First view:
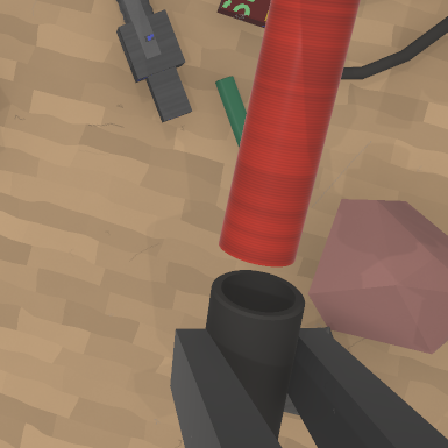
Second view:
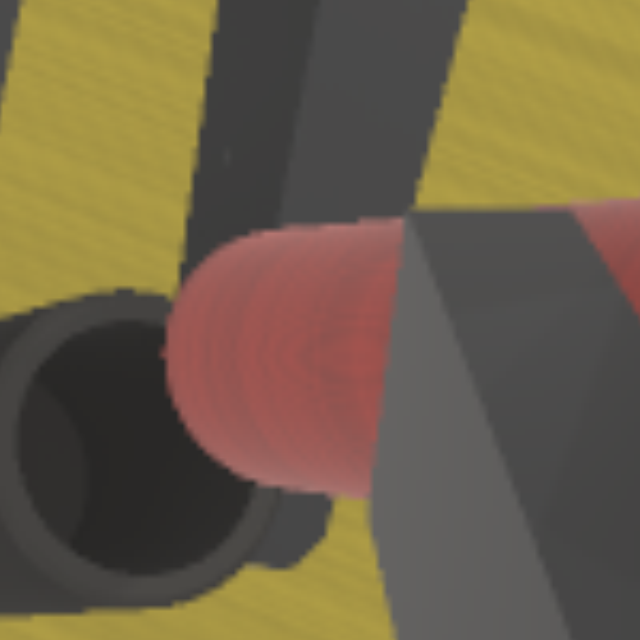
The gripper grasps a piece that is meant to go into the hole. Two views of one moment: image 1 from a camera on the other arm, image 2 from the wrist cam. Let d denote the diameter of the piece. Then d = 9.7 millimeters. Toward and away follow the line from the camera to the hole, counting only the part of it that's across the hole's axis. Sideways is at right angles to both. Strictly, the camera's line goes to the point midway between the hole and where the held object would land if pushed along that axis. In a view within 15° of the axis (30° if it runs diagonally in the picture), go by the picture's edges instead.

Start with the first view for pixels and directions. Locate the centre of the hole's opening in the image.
[257, 291]
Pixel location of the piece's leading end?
[256, 250]
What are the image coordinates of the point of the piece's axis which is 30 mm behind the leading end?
[308, 25]
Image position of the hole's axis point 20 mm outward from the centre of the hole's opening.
[279, 163]
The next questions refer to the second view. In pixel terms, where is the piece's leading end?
[292, 358]
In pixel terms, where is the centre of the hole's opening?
[137, 447]
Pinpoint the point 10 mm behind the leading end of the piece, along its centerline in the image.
[359, 360]
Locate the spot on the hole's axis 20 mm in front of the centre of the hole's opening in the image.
[322, 416]
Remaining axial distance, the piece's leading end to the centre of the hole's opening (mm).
8.8 mm
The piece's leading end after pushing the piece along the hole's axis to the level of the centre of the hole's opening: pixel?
[212, 374]
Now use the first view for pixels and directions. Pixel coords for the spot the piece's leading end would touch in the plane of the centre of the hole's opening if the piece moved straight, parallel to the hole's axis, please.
[247, 306]
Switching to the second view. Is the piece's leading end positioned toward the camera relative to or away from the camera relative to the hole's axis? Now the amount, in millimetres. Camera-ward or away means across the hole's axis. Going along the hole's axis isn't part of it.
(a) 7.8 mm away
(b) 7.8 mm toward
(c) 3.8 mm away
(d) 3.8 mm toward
c
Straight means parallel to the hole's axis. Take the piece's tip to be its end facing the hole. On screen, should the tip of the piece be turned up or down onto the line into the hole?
down
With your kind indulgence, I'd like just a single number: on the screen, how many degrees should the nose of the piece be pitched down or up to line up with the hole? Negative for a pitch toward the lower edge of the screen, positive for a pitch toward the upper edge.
-3°
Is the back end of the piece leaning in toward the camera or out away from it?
toward
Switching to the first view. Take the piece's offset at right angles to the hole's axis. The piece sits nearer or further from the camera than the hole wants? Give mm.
Nearer, 4.2 mm.
